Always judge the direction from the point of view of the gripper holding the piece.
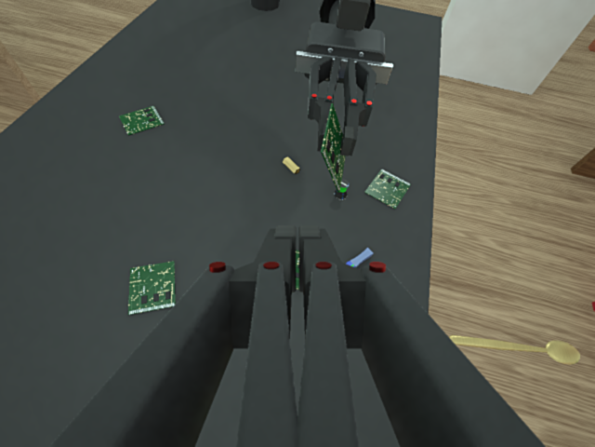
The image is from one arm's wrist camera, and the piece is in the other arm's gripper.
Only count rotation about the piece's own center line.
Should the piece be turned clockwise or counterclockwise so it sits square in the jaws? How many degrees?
counterclockwise, 25 degrees
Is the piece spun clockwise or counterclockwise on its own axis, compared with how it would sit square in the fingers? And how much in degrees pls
clockwise, 25 degrees
